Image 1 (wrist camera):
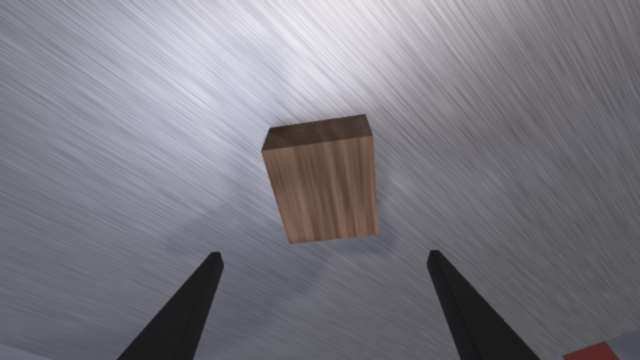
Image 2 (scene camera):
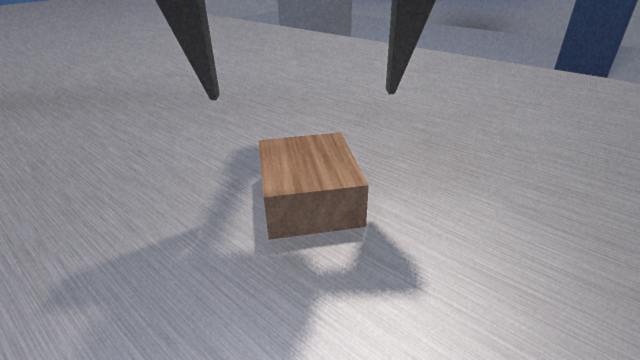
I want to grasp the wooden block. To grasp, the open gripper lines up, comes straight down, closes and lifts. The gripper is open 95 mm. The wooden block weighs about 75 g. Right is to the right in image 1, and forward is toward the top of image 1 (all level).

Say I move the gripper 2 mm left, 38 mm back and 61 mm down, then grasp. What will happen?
It slips out as the fingers close.
